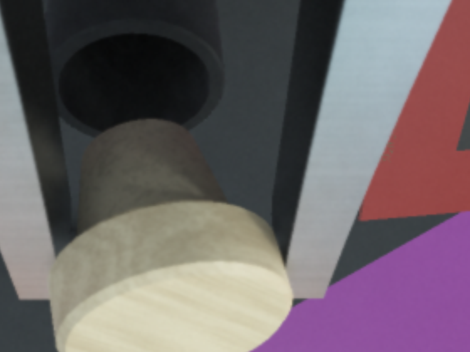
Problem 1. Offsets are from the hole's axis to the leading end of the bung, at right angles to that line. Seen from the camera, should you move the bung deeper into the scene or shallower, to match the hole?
Shallower
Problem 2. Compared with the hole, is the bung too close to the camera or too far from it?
Too far
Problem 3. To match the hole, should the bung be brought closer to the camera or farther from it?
Closer
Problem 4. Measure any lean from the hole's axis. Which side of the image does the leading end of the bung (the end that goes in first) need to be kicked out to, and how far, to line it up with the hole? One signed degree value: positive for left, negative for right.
-8°
